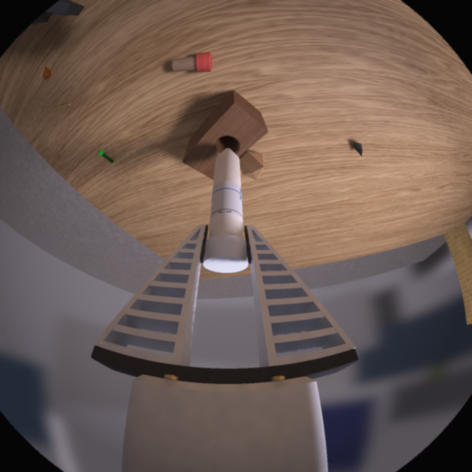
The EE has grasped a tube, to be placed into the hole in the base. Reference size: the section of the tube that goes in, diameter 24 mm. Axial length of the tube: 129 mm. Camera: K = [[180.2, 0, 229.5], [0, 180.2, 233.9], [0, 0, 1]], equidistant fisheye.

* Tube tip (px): (227, 150)
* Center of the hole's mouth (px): (226, 146)
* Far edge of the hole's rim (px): (226, 156)
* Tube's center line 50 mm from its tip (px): (227, 180)
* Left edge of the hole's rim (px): (214, 146)
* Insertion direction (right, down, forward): [0.00, -0.86, 0.52]
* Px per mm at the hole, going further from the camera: 0.7
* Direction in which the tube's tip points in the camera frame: [0.00, -0.86, 0.52]
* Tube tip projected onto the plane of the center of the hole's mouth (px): (227, 146)
